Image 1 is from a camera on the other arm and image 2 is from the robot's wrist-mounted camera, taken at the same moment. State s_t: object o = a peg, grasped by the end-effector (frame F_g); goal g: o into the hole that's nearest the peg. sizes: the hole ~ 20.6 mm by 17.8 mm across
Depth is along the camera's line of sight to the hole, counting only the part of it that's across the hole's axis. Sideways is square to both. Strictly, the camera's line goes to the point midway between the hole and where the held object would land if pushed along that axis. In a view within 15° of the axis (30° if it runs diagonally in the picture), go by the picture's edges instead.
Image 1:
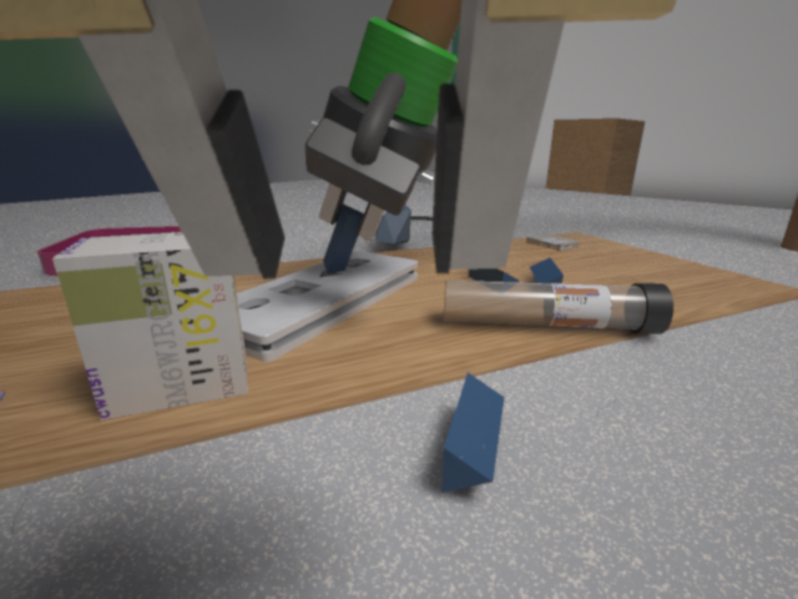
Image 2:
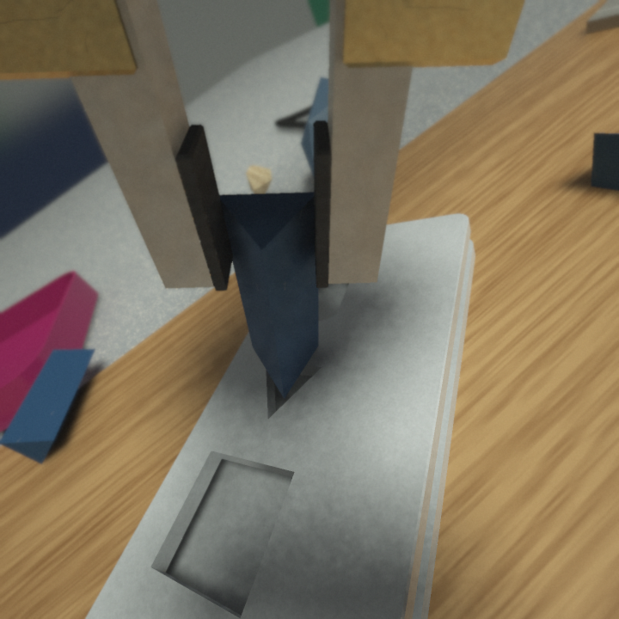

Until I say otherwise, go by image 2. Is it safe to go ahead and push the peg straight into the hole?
Not yet. Swing the peg's upper end 16 deg to the left and 19 deg away from the viewer, pivoting on its tip. Turn it 22 deg clockwise, as seen from its upper end. Move the peg 4 mm to the left and 3 mm toward the viewer. Then guide it straight in.
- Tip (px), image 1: [331, 268]
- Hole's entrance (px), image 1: [328, 274]
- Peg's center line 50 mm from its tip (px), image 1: [351, 213]
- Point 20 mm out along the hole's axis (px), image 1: [326, 249]
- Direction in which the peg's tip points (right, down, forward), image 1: [-0.38, 0.79, 0.49]
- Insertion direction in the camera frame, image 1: [0.00, 0.93, 0.36]
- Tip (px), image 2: [285, 362]
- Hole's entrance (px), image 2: [284, 382]
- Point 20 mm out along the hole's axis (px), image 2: [249, 339]
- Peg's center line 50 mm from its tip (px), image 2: [266, 218]
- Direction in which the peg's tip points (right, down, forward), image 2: [0.02, 0.65, 0.76]
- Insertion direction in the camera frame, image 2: [0.42, 0.67, 0.61]
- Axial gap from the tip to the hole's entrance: 3 mm
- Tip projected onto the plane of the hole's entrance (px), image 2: [290, 369]
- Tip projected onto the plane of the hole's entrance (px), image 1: [331, 272]
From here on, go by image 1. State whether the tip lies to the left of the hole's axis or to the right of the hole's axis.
Right
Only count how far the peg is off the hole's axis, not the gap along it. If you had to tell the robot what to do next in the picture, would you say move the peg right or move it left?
I'd say move it left.
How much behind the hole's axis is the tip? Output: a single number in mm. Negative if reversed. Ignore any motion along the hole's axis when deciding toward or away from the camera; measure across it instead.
3
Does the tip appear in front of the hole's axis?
No
